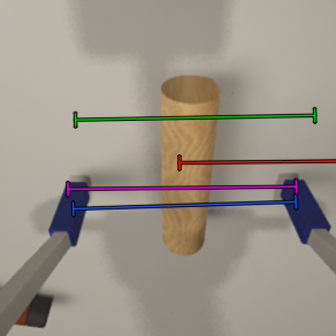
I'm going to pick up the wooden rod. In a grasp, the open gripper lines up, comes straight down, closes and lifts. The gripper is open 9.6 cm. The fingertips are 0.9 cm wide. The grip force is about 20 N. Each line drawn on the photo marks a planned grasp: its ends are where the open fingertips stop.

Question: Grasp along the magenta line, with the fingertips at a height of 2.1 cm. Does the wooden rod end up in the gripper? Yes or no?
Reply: No
